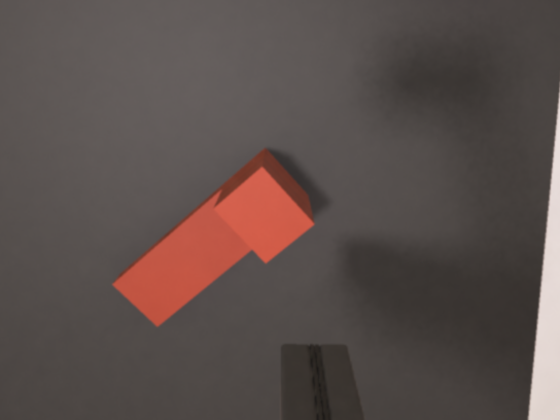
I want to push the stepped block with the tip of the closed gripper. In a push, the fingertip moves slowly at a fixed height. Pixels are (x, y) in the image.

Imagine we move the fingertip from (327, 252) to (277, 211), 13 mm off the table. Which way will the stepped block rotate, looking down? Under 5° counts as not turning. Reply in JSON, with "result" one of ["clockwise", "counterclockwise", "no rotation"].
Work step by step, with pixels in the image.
In the image, it goes mostly left.
The center of mass is at (229, 227).
The push's line passes above the center of mass.
Pushing left, above the center of mass, turns it counterclockwise.
Answer: {"result": "counterclockwise"}
